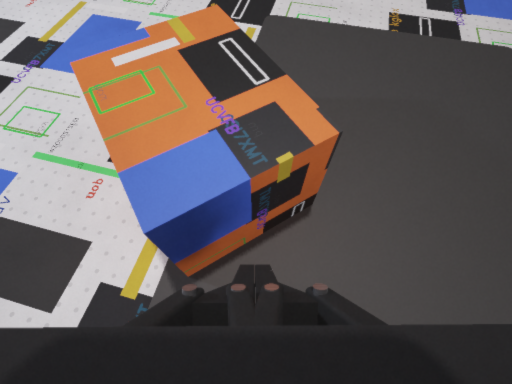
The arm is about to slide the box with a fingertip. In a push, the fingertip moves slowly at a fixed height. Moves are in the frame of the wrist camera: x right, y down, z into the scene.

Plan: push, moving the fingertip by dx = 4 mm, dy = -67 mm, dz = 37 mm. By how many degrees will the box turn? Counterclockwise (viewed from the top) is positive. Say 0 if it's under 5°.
18
